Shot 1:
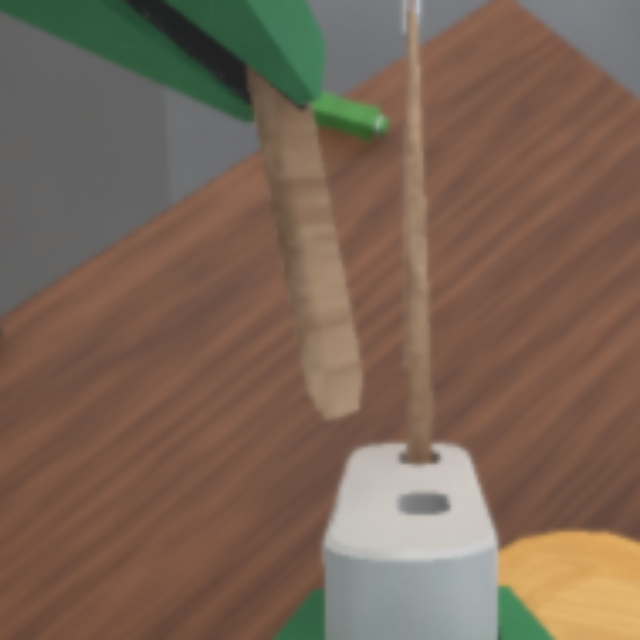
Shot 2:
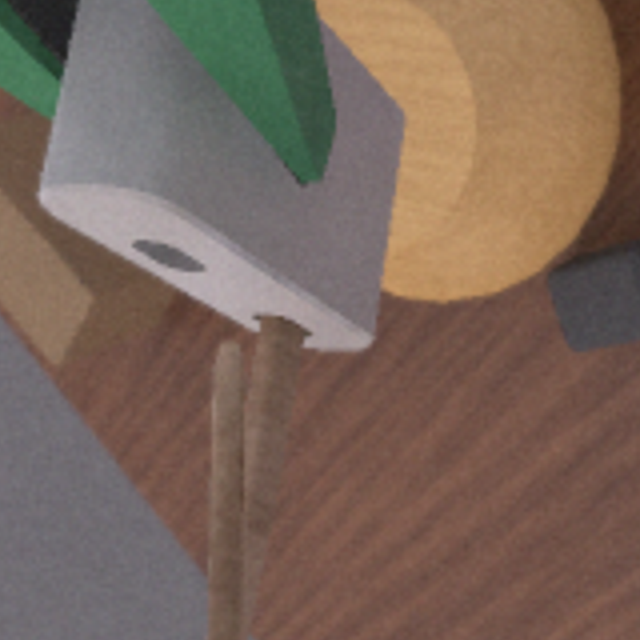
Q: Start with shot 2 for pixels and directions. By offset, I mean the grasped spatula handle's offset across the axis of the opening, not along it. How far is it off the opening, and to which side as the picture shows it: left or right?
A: 9.6 mm to the right

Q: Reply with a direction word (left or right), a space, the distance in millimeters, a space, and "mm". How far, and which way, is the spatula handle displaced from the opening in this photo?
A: right 9.6 mm

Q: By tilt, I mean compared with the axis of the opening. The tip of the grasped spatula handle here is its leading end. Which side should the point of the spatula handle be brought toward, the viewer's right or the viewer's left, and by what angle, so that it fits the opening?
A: The viewer's right, 8°

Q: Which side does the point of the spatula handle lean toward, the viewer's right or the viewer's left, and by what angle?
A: The viewer's left, 8°

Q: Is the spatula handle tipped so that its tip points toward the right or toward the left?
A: Its tip points toward the left.

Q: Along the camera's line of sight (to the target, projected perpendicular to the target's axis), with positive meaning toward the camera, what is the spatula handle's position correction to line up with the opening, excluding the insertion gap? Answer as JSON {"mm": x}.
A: {"mm": -3.9}

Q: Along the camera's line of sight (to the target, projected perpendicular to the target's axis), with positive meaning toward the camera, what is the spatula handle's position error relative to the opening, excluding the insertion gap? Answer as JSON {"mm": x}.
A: {"mm": 3.9}

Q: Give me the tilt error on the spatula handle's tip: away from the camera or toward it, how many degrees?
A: Away from the camera, 5°

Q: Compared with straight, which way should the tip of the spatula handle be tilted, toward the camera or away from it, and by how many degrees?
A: Toward the camera, 5°

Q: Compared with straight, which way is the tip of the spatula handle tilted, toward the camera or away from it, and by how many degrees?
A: Away from the camera, 5°
